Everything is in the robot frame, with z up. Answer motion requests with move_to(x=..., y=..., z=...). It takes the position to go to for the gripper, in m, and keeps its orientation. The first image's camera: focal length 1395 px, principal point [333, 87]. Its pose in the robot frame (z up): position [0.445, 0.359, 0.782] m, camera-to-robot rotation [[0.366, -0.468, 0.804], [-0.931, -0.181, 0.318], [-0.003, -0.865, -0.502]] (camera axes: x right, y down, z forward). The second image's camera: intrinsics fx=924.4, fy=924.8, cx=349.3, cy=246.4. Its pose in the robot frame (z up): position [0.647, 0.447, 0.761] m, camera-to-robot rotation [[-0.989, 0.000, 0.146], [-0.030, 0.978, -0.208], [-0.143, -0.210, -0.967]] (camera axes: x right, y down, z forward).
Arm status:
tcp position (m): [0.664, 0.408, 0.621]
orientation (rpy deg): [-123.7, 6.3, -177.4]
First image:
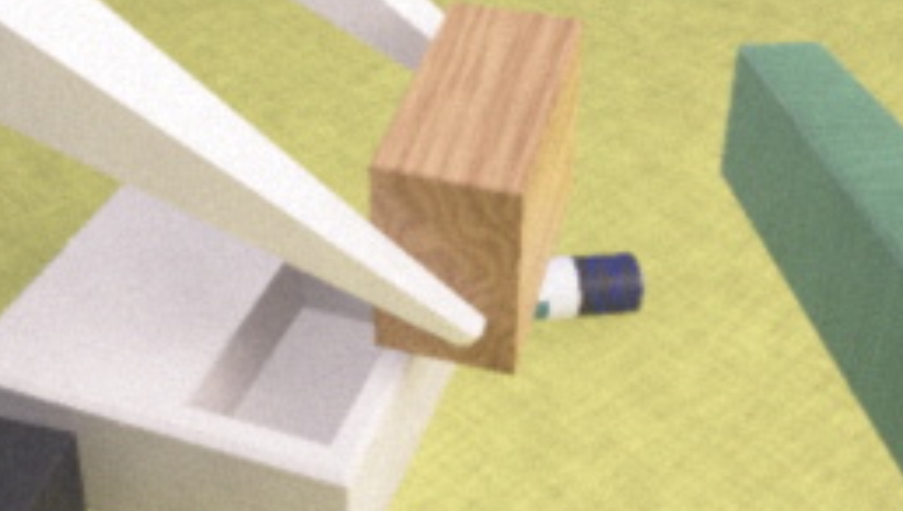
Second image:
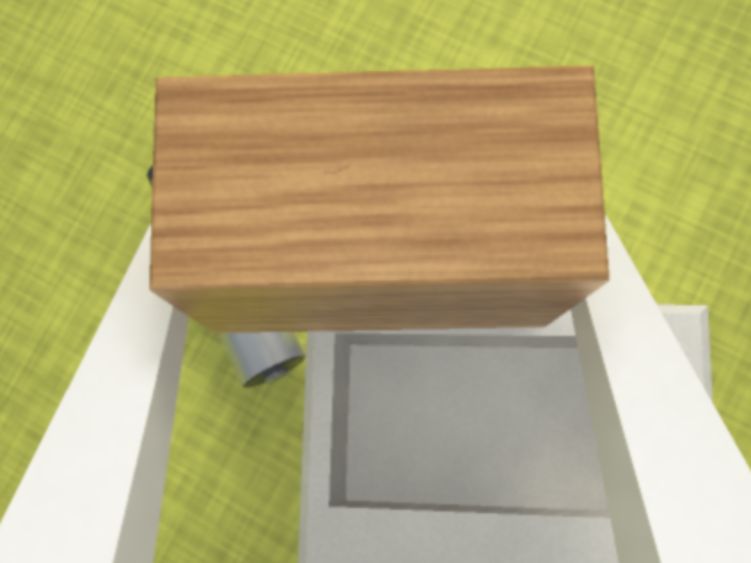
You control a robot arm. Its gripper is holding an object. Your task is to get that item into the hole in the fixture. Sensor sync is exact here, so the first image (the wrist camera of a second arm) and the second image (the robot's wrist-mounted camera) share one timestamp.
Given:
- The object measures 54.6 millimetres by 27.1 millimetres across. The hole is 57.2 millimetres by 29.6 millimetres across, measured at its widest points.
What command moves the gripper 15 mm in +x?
move_to(x=0.679, y=0.408, z=0.621)

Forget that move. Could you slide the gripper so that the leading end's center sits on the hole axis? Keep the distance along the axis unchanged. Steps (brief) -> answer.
Now at [0.664, 0.408, 0.621]
Move by [-0.020, 0.028, 0.000]
x: 0.664 - 0.020 = 0.644
y: 0.408 + 0.028 = 0.436
z: 0.621 + 0.000 = 0.621
So: move_to(x=0.644, y=0.436, z=0.621)
